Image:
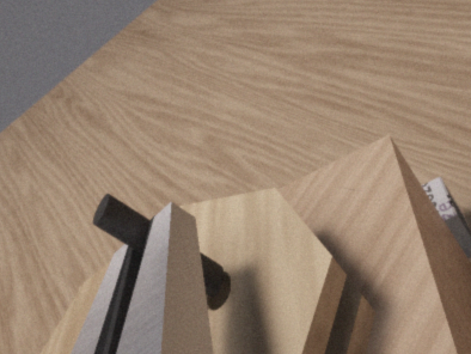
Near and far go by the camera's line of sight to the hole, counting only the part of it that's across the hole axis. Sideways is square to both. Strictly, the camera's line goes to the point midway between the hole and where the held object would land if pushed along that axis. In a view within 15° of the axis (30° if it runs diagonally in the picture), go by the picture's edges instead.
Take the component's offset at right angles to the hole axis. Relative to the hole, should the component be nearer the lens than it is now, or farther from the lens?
Nearer
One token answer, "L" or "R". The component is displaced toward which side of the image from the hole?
R
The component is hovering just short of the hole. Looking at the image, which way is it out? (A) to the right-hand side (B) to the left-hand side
A
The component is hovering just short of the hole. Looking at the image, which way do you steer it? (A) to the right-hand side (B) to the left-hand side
B
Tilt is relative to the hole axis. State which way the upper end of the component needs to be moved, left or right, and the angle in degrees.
Right, 13 degrees
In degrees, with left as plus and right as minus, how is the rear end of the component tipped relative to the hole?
+13°
